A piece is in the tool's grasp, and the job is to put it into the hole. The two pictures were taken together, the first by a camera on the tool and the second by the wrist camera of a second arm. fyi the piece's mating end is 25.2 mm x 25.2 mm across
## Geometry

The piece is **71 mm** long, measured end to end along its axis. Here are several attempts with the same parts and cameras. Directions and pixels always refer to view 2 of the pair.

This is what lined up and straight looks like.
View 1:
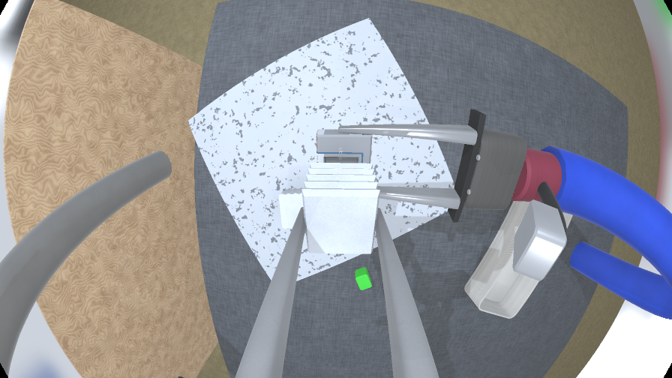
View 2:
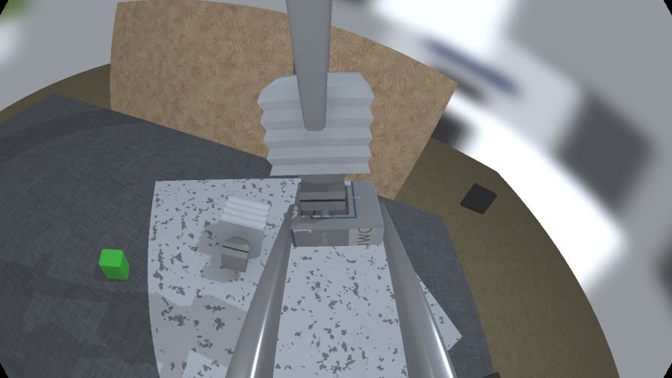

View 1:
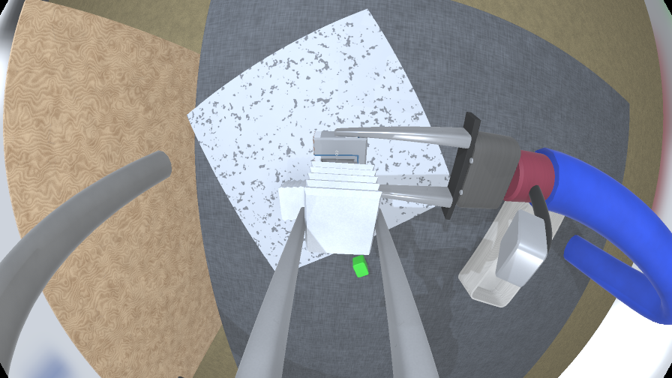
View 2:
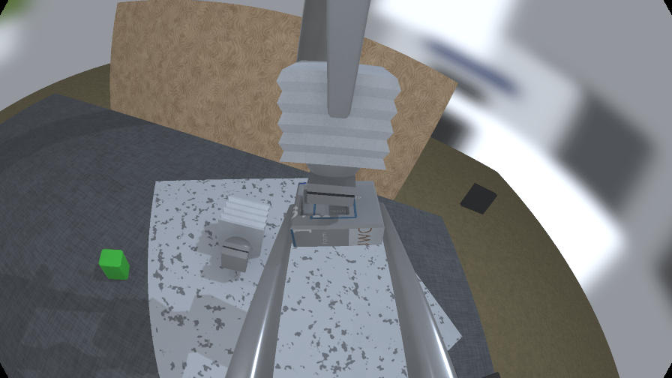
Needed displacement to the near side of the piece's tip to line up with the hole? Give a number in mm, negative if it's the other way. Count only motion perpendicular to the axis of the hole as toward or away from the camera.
-3.4
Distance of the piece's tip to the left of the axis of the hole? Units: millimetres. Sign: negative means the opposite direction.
-4.5
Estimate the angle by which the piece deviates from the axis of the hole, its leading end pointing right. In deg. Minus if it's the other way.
-5
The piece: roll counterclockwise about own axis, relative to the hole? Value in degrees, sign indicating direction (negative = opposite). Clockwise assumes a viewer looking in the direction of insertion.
-3
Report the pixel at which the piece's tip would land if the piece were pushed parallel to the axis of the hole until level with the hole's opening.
(331, 202)

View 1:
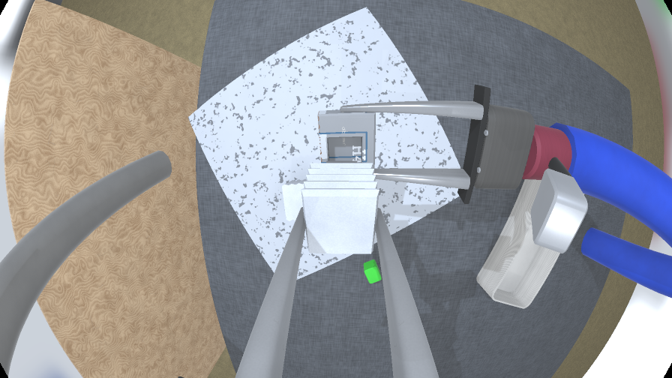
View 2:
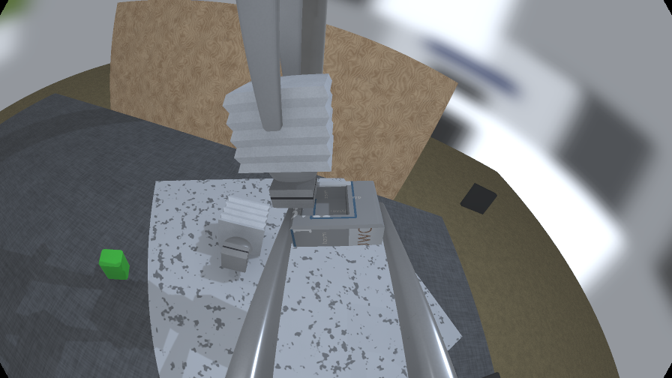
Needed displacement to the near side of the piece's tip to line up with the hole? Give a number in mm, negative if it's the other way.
+5.7
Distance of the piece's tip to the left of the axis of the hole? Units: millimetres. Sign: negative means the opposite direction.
+17.1
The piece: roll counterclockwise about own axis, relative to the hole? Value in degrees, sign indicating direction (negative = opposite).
-2
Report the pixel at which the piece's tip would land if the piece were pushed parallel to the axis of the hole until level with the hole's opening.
(296, 196)

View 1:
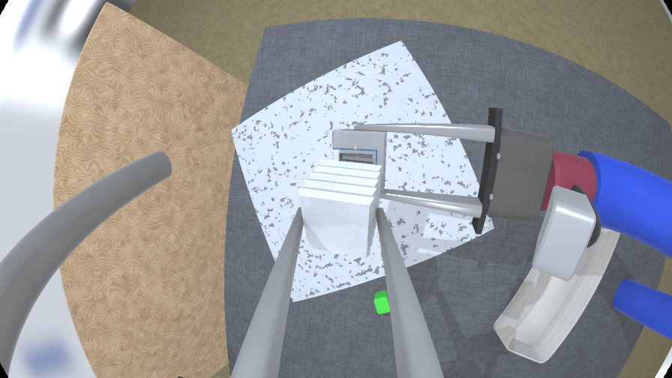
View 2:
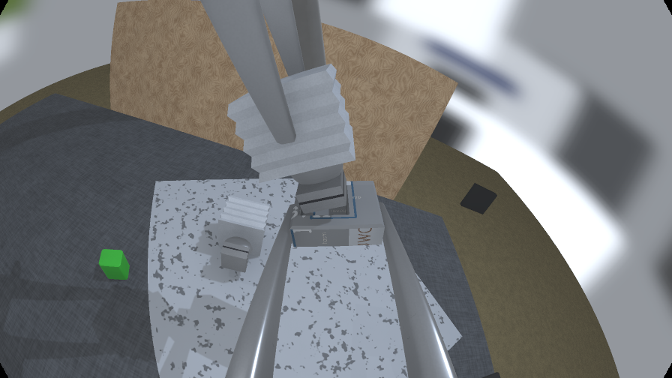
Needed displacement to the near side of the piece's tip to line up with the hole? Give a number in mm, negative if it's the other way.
-3.4
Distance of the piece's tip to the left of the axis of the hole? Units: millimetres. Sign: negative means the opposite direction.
-1.6
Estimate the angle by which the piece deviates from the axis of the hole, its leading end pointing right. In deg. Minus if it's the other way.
+14
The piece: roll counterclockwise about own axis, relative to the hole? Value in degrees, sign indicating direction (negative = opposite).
-2
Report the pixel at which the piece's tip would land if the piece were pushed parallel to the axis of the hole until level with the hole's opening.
(326, 202)

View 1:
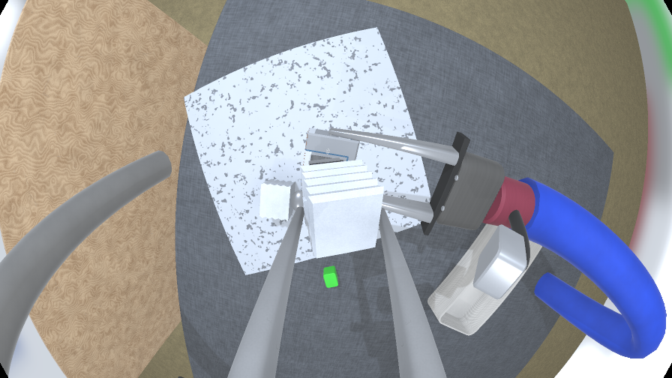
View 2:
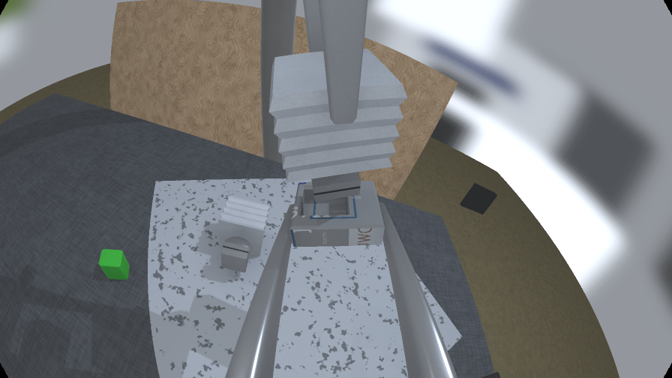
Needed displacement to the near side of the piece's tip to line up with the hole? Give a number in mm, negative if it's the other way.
+0.6
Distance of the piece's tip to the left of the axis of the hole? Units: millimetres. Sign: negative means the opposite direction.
-6.1
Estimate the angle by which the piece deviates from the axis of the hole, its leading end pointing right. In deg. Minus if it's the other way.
0
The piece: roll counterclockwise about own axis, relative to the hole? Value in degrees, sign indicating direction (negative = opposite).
+10
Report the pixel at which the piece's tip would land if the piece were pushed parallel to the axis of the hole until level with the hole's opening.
(333, 197)
